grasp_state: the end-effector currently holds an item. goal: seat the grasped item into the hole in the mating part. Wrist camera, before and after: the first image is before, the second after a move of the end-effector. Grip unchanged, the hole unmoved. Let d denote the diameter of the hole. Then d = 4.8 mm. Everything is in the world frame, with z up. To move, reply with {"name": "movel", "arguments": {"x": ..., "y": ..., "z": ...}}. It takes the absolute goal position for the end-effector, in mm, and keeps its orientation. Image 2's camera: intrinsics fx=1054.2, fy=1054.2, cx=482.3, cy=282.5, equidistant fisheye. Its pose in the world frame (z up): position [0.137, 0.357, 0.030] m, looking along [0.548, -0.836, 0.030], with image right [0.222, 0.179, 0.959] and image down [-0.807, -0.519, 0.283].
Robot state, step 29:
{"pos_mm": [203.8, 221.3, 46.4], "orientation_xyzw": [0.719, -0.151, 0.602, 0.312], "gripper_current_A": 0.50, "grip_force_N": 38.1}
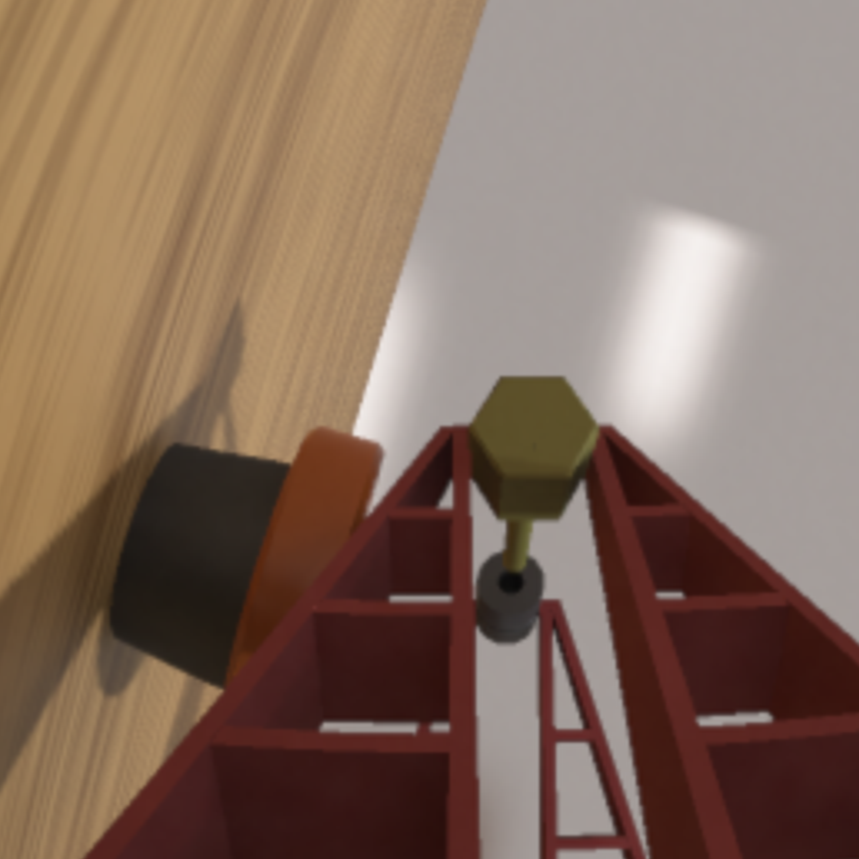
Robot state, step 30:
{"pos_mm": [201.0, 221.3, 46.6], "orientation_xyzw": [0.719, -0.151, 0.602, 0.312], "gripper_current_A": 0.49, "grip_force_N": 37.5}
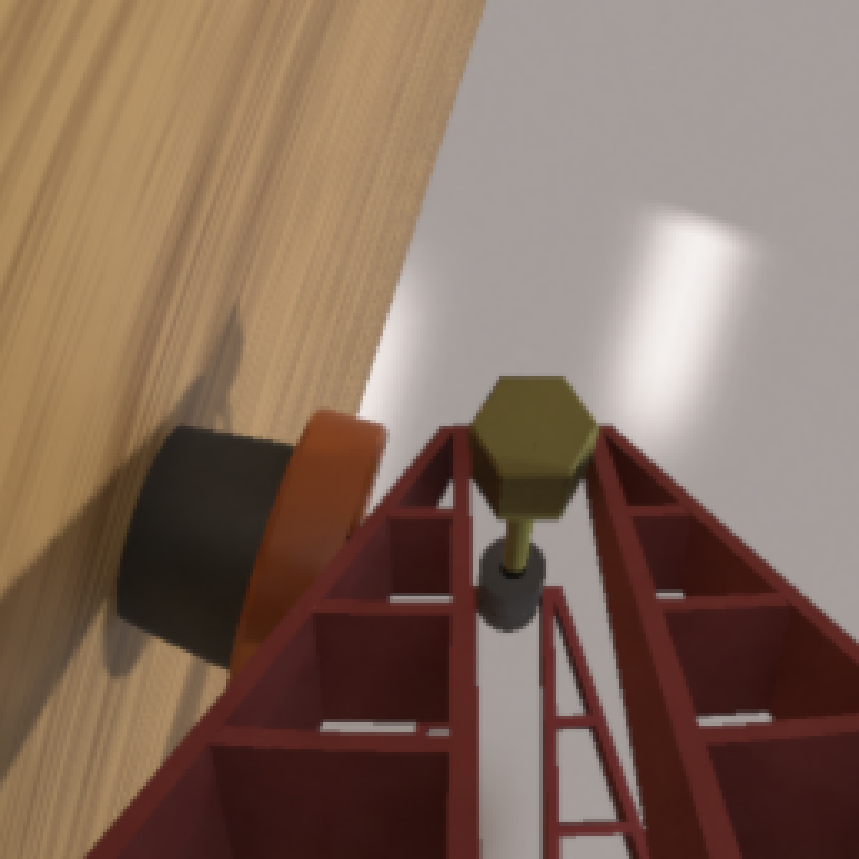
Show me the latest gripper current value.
0.49 A
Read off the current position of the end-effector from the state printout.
[201.0, 221.3, 46.6]
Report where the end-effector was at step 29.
[203.8, 221.3, 46.4]
